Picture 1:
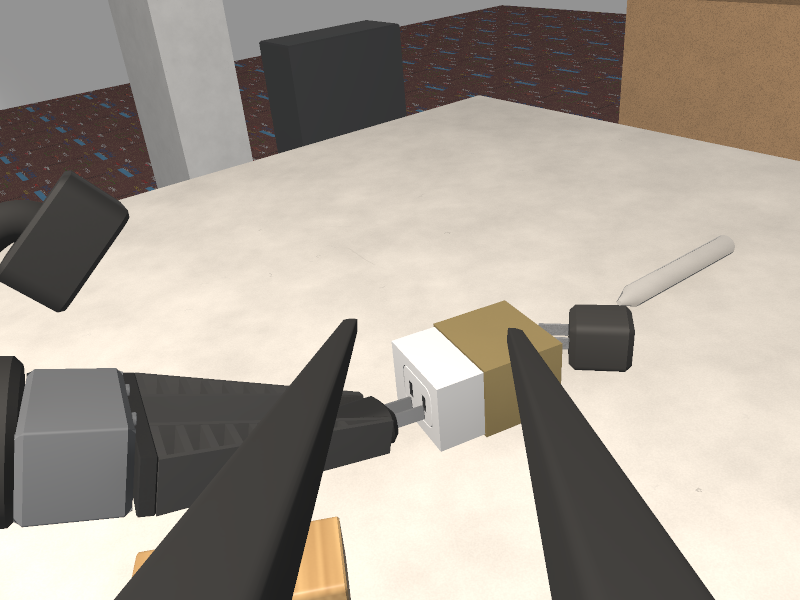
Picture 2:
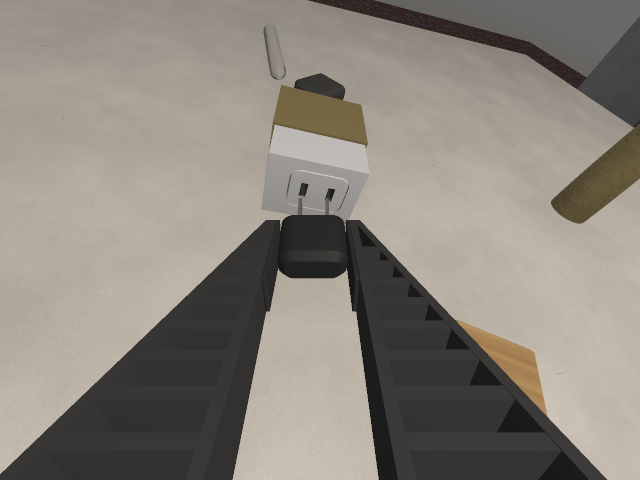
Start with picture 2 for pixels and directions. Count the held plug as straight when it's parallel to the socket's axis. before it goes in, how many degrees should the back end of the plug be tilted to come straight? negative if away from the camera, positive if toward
-3°

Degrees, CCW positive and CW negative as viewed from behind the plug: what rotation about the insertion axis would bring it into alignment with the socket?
-14°

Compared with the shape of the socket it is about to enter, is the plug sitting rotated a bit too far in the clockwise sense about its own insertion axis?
No

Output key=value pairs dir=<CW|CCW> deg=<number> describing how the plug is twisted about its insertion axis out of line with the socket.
dir=CCW deg=14

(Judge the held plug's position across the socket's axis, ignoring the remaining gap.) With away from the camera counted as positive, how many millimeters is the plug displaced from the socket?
6.1 mm

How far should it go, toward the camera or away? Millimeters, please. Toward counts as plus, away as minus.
+6.1 mm

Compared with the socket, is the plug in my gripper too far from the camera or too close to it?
It's too far from the camera.

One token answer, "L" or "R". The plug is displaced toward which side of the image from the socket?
L

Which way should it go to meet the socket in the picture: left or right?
Right
